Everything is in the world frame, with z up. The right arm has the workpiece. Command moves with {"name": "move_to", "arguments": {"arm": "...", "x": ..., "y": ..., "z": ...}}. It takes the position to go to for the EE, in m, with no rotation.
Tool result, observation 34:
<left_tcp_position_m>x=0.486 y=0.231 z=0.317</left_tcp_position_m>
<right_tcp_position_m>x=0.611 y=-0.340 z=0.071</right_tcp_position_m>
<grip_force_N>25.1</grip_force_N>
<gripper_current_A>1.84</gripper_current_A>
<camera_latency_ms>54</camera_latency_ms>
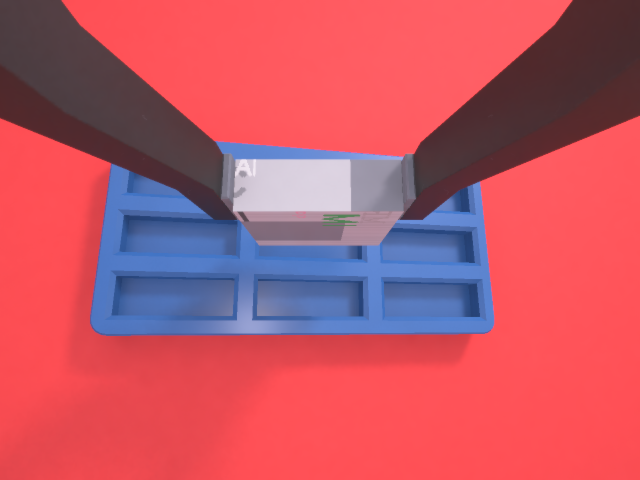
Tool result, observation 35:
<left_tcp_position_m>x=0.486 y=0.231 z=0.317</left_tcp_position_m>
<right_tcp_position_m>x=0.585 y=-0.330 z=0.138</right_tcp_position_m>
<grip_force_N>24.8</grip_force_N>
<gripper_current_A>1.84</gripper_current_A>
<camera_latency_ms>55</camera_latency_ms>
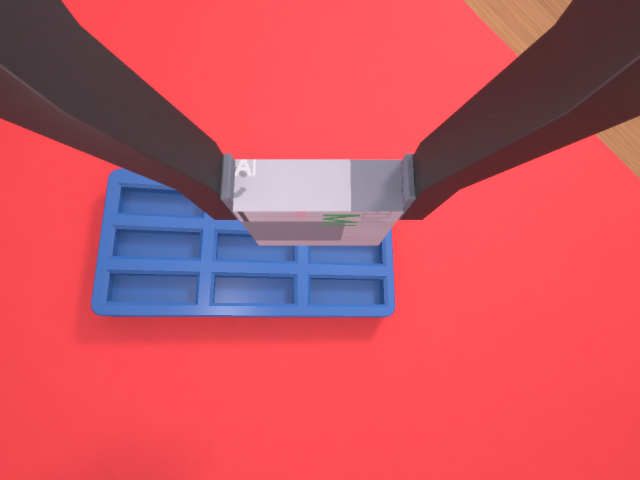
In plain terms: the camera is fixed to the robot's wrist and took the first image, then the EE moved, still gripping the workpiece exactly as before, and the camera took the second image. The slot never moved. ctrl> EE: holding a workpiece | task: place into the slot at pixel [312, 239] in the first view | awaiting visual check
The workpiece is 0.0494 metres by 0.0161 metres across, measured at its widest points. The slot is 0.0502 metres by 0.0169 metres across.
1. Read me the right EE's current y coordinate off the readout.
-0.330
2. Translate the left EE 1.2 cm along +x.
{"name": "move_to", "arguments": {"arm": "left", "x": 0.498, "y": 0.231, "z": 0.317}}
